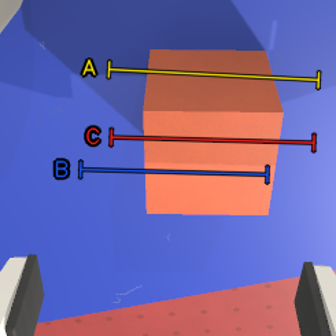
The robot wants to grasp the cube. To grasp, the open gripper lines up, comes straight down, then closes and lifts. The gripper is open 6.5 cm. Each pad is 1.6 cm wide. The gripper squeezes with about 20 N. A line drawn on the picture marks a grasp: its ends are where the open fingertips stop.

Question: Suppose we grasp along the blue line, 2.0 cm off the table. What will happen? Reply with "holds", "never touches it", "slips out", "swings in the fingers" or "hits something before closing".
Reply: holds
